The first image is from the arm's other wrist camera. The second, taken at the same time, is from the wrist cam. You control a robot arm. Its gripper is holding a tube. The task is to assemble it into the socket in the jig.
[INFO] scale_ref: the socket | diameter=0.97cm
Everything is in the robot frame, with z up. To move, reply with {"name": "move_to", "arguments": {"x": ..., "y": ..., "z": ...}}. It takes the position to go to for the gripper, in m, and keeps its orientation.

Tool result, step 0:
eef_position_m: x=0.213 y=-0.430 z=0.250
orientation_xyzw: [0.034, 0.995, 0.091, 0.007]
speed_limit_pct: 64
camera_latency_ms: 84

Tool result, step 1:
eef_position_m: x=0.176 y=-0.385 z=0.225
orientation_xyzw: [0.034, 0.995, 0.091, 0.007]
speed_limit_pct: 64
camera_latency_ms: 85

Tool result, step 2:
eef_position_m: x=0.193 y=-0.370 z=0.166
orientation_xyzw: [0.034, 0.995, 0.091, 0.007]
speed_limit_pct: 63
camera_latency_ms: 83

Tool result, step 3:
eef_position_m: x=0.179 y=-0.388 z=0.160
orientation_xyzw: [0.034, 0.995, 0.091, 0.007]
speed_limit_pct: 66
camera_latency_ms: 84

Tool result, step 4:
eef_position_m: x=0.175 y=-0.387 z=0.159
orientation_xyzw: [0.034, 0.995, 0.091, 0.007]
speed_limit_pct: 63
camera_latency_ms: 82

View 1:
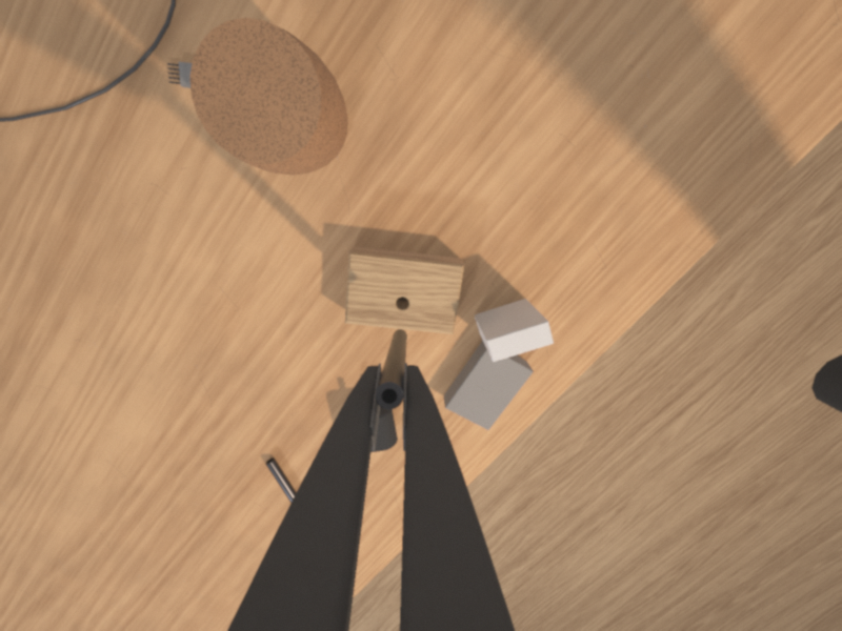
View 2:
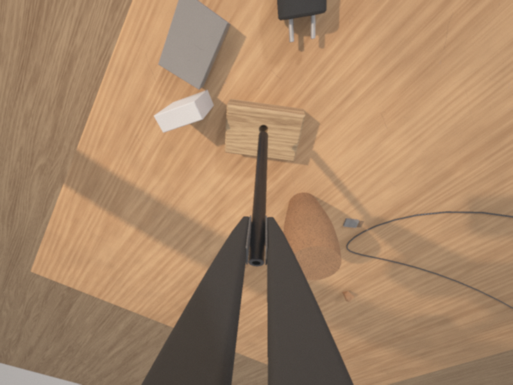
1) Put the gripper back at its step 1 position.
{"name": "move_to", "arguments": {"x": 0.176, "y": -0.385, "z": 0.225}}
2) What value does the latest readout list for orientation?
[0.034, 0.995, 0.091, 0.007]
